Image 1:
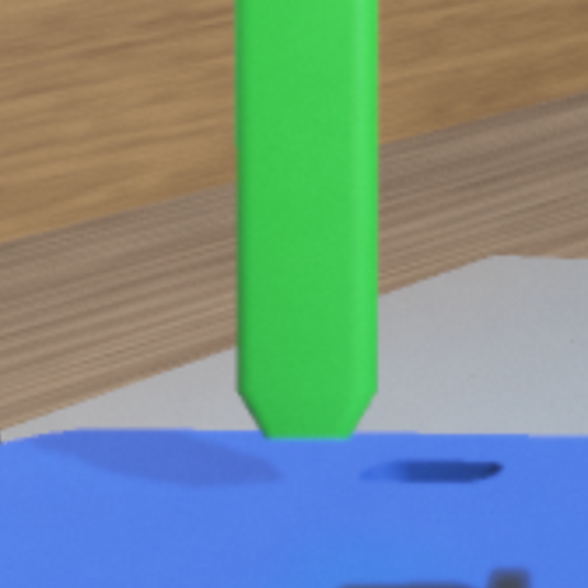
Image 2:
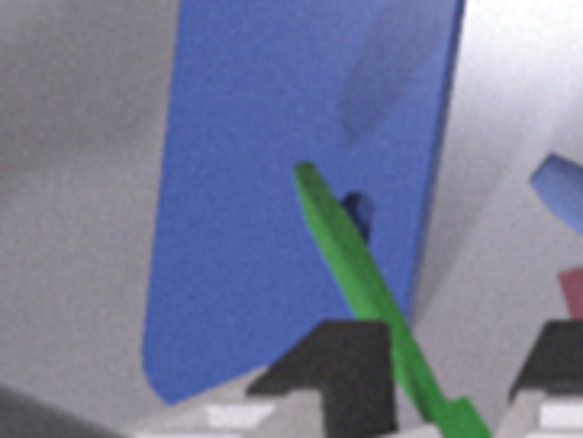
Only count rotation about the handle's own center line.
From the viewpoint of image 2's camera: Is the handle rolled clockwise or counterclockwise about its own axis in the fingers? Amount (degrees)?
Counterclockwise, 7 degrees

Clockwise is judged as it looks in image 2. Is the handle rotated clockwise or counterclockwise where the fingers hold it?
Counterclockwise
